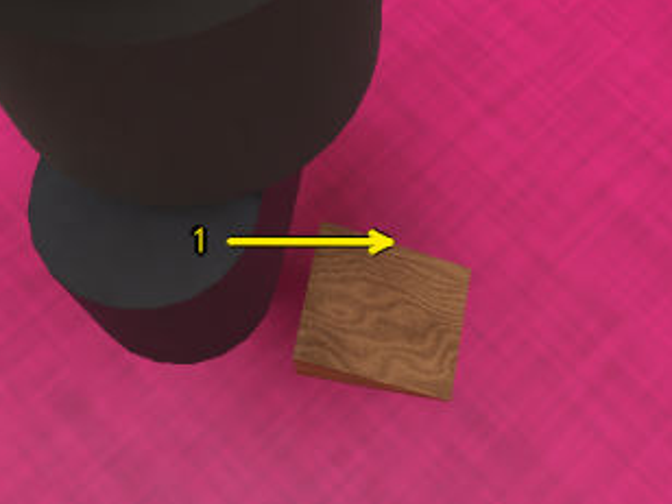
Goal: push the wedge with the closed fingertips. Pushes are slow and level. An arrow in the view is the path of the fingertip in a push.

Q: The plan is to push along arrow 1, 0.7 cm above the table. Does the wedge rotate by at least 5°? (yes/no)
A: yes

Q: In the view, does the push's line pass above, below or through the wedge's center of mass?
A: Above it

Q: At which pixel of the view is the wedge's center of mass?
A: (365, 311)

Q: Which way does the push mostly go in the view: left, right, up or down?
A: right

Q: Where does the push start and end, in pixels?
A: From (230, 241) to (389, 242)
